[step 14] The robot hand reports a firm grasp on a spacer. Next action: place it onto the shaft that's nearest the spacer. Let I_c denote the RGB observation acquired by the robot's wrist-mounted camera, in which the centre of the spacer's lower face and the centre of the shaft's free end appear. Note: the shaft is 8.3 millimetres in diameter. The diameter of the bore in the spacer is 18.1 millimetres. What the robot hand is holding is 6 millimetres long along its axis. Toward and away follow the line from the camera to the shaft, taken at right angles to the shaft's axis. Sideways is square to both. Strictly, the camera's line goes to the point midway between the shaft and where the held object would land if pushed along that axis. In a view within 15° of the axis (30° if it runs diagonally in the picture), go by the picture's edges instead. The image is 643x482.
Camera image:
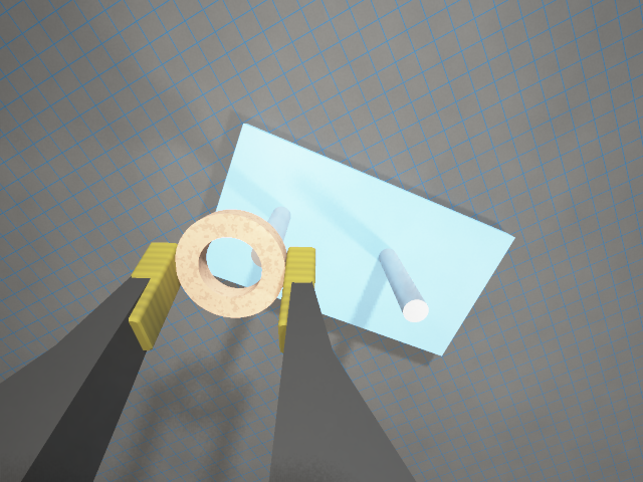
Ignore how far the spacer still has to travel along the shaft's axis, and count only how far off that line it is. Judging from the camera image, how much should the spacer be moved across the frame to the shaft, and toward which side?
6.8 mm toward the right
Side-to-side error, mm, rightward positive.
-6.8 mm
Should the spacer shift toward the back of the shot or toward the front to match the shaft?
Toward the front
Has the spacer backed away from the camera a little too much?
Yes
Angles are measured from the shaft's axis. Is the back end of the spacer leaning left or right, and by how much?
Left, 4°
